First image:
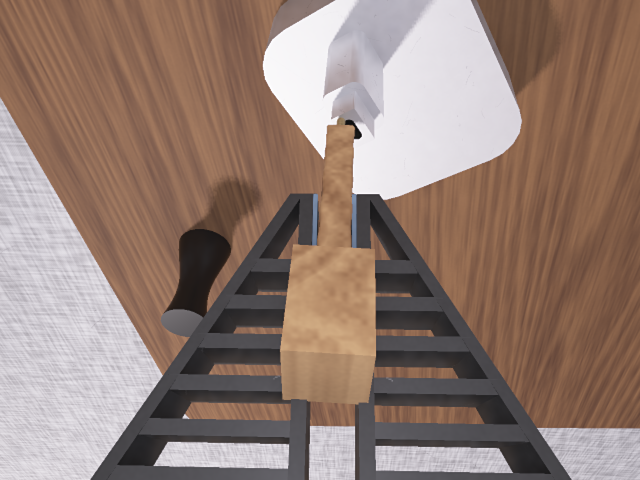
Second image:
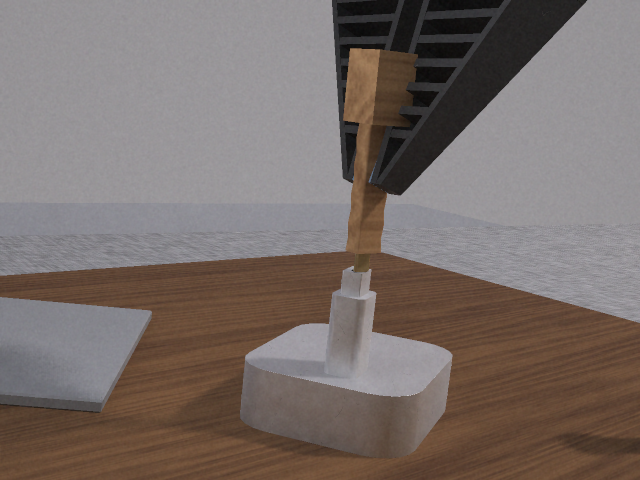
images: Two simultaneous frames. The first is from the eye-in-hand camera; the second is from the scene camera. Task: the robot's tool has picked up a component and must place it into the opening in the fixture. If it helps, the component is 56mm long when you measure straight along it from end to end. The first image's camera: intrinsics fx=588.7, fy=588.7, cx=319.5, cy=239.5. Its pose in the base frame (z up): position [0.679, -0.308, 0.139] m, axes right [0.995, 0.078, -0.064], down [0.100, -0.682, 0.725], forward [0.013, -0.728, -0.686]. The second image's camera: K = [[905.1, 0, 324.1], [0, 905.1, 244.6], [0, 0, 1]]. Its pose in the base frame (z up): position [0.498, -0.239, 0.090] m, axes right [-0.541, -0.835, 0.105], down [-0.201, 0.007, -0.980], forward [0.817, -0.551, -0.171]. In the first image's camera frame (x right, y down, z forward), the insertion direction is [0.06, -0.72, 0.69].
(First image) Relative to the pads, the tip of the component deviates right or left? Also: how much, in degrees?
2° right
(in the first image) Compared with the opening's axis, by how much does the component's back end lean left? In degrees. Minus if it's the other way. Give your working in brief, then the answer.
Tip at (340, 126)
50 mm back along its center line: (328, 341)
If it were straight, that would be at (326, 342)
The difference has a component of 2.4 px right
At about 7.29 px/mm, that's 2.4 / 7.29 = 0.3 mm
Its back end leans asin(0.3 / 50) = 0° that way
Answer: 0
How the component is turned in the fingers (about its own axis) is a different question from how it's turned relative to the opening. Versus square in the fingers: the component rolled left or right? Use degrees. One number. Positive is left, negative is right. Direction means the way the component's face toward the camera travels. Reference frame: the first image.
-2
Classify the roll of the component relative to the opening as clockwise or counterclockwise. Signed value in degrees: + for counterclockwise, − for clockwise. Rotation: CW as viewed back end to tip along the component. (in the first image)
-33
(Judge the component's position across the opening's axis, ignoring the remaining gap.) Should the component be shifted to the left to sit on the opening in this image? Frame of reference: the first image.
No
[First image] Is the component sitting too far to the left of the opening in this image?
Yes
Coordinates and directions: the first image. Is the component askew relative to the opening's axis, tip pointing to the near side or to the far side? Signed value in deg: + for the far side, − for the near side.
0
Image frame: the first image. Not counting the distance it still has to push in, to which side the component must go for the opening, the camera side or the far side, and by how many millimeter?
To the far side, 0.7 mm.
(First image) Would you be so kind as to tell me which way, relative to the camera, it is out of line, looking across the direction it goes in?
Toward the camera
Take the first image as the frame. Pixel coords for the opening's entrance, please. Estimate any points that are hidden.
(352, 129)
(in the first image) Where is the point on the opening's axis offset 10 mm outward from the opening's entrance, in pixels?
(351, 162)
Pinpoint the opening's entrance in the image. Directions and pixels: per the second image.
(357, 269)
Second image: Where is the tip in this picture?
(361, 271)
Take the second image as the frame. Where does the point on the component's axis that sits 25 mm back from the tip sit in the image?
(371, 175)
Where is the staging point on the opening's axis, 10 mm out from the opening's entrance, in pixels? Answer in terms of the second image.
(361, 232)
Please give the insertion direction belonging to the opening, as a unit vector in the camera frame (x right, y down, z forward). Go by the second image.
[-0.11, 0.98, 0.17]
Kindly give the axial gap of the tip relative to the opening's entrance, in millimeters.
0.2
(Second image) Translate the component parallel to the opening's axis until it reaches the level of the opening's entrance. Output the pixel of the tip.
(361, 272)
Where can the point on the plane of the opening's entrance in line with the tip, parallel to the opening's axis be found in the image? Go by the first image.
(340, 126)
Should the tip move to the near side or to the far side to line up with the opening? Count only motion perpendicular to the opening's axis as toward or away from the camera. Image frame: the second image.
far side
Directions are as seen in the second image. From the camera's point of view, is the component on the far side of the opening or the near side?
The near side
